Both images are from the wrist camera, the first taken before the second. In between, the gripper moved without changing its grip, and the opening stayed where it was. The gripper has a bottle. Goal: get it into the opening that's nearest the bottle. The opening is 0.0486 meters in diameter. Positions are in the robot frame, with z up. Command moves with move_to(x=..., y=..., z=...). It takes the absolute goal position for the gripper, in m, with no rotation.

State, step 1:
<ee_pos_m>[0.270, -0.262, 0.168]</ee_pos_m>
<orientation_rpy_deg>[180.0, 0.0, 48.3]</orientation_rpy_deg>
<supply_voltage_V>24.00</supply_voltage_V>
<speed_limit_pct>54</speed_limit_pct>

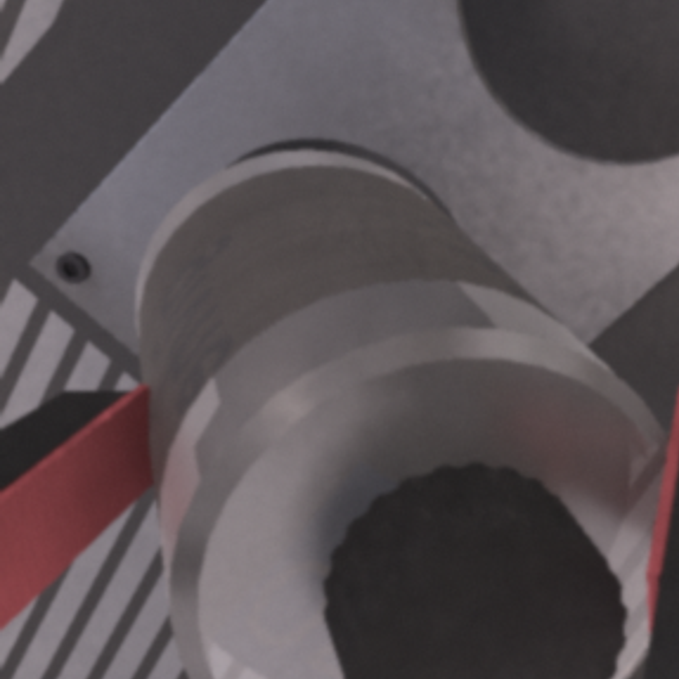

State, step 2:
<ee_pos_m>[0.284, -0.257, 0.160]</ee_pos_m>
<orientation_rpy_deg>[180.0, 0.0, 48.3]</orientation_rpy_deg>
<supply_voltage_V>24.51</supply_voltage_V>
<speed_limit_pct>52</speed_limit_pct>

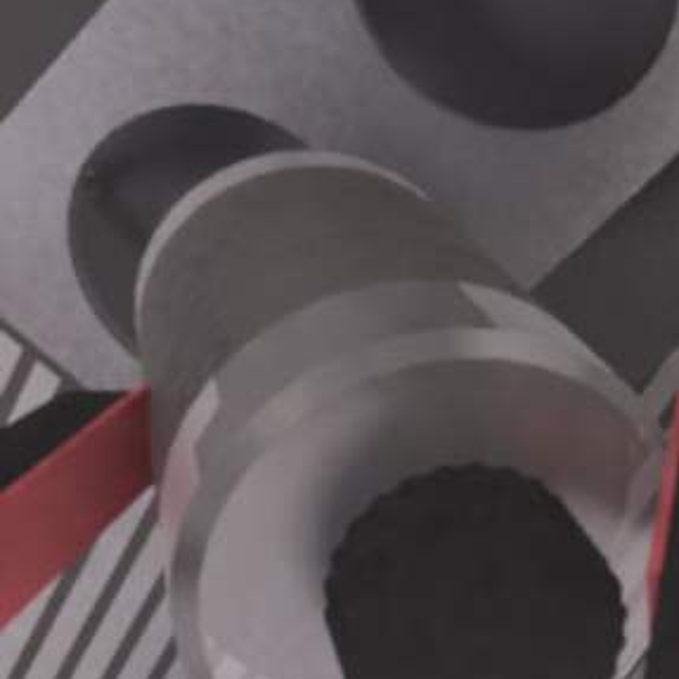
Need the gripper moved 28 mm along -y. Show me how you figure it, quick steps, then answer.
Now at [0.284, -0.257, 0.160]
Move by [0.000, -0.028, 0.000]
x: 0.284 + 0.000 = 0.284
y: -0.257 - 0.028 = -0.285
z: 0.160 + 0.000 = 0.160
Final answer: move_to(x=0.284, y=-0.285, z=0.160)
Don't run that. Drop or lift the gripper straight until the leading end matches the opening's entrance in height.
move_to(x=0.284, y=-0.257, z=0.144)
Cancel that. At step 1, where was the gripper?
[0.270, -0.262, 0.168]
